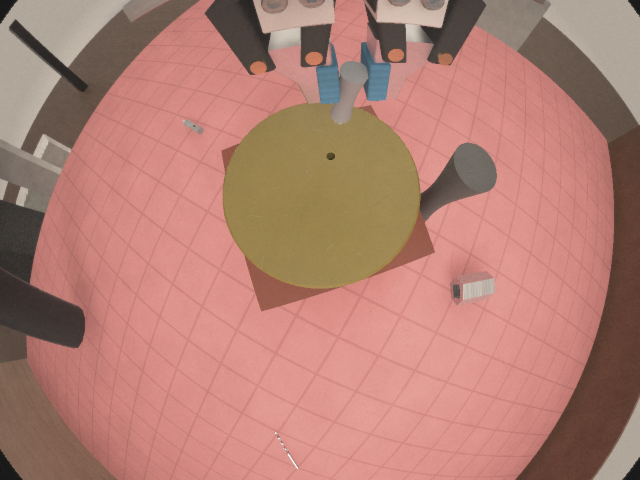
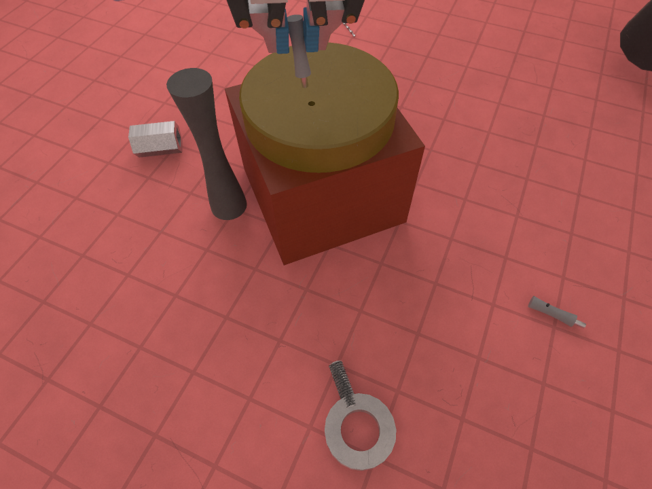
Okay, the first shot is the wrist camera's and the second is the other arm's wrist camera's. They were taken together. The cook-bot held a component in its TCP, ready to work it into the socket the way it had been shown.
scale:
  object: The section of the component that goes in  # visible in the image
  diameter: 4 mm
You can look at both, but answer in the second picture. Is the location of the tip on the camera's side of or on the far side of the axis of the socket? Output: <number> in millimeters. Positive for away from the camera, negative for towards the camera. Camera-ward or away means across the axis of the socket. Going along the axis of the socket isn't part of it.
-8
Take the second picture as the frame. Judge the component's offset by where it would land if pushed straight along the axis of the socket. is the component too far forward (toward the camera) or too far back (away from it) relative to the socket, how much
too far forward, 8 mm
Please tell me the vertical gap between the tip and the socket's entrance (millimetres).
20
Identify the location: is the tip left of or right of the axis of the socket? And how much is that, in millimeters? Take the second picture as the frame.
3 mm left
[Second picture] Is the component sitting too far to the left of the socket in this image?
Yes
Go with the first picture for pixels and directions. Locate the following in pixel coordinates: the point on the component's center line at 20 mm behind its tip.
[345, 98]
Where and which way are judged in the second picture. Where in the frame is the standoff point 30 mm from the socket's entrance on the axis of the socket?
[309, 61]
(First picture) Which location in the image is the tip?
[338, 120]
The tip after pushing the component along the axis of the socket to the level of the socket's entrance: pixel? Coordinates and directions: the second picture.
[306, 112]
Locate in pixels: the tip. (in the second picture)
[305, 86]
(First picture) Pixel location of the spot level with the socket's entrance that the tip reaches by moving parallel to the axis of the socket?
[337, 142]
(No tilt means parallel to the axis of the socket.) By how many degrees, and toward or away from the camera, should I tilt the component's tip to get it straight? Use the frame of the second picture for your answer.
11 degrees, away from the camera.
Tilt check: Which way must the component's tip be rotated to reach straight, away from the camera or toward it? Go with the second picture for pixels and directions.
The tip must be rotated 11° away from the camera.
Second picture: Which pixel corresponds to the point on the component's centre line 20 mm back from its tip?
[299, 52]
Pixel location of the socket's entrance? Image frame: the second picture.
[311, 103]
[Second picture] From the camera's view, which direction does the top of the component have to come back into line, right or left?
Right
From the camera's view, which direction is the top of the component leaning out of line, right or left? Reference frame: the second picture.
Left
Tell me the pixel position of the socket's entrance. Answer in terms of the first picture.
[330, 156]
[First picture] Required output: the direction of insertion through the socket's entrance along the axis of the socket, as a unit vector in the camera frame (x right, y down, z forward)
[0.03, 0.14, 0.99]
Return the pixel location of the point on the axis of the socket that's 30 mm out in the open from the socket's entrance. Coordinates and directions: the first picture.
[331, 122]
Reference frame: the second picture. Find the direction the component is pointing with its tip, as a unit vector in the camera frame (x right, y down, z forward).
[0.11, 0.67, 0.74]
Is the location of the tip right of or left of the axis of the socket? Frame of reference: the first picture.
Right
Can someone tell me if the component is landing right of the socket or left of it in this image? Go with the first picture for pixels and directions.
It's landing right of it.
